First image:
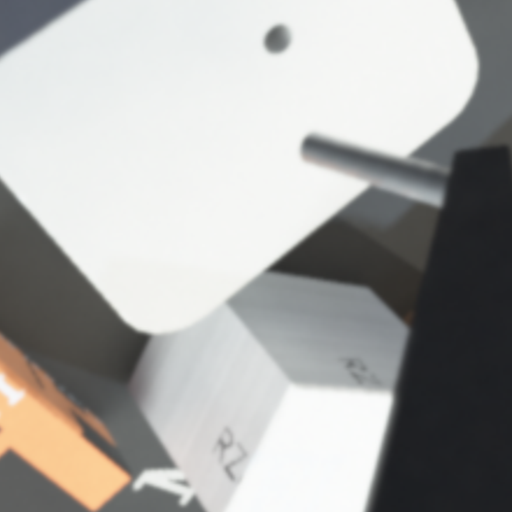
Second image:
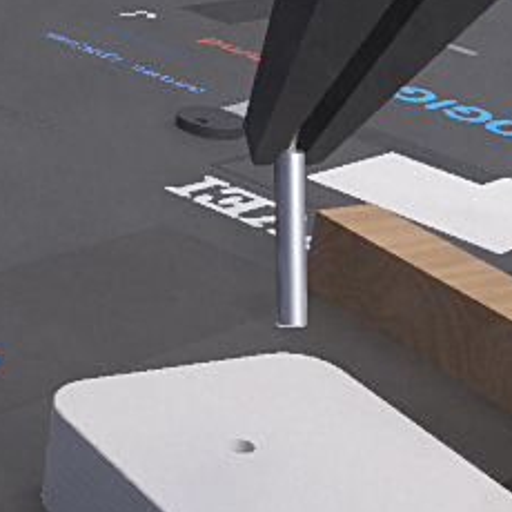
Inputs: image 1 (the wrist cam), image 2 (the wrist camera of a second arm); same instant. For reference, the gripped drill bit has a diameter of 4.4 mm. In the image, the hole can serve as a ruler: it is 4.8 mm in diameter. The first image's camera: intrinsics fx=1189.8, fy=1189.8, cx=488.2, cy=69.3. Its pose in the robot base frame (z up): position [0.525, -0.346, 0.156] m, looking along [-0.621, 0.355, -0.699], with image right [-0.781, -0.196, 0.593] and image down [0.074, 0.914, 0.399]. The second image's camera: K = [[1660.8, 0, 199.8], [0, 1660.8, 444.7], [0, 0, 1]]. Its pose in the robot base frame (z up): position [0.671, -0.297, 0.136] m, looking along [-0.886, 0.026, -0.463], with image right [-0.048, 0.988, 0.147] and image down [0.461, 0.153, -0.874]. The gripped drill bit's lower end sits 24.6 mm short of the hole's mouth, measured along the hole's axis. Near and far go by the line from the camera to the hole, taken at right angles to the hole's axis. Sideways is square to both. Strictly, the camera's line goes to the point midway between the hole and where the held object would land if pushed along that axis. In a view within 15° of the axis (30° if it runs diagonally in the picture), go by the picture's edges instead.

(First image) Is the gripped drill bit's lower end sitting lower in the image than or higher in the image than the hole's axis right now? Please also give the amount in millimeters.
8.1 mm lower

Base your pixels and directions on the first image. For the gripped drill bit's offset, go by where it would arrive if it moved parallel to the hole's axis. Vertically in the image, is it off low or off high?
Low

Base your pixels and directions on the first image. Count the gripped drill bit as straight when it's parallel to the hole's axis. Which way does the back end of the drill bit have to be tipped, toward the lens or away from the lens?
Toward the lens

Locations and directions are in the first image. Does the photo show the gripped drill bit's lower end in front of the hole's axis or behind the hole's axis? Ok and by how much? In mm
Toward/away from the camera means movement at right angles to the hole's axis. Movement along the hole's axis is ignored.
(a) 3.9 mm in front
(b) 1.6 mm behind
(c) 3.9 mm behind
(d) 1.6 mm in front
a

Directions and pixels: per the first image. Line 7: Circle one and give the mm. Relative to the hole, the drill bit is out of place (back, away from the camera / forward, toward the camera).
Forward, toward the camera, 3.9 mm

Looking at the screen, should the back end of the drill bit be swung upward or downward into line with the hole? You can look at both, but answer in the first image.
downward

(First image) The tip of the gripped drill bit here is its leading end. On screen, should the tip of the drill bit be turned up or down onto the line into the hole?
up

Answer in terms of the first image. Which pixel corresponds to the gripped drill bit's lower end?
[308, 146]

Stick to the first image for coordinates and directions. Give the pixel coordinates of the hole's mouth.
[278, 39]

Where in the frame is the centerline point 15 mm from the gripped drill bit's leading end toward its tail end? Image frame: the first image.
[403, 174]

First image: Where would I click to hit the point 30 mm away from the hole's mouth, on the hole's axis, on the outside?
[391, 131]

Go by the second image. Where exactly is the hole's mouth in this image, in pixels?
[240, 445]

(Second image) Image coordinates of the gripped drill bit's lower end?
[291, 326]

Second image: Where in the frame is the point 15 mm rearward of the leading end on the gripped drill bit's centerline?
[290, 220]

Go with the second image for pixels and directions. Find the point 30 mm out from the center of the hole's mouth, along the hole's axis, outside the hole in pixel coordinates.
[272, 266]

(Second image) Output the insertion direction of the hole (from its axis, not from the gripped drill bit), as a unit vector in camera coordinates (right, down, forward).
[-0.15, 0.87, 0.46]

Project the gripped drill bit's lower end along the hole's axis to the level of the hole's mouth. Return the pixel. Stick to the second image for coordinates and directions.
[263, 474]

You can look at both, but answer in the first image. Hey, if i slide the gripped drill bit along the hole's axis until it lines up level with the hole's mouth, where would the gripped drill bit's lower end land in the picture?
[222, 67]
